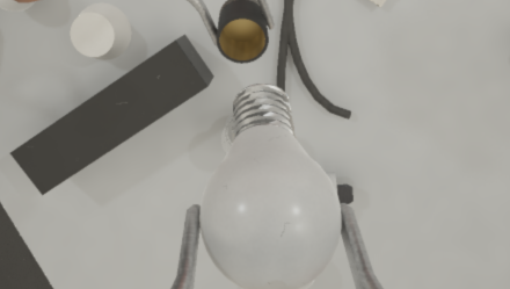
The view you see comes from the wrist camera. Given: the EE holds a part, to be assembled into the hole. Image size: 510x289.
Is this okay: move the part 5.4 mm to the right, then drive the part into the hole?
Not yet. That move goes the wrong way. Swing the part's back end 9 degrees toward the viewer, pivoting on its leading end. Move the part 5.4 mm to the left. Then guide it straight in.
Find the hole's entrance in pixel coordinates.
(242, 40)
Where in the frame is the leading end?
(261, 103)
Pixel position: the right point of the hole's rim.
(265, 39)
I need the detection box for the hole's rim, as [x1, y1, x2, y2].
[219, 19, 265, 60]
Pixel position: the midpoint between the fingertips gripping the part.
(269, 211)
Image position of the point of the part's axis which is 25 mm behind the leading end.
(266, 173)
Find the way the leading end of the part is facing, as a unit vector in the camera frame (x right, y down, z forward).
[-0.03, -0.58, 0.81]
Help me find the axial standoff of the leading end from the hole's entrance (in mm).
43.4
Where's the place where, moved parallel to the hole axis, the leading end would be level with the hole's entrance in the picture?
(256, 40)
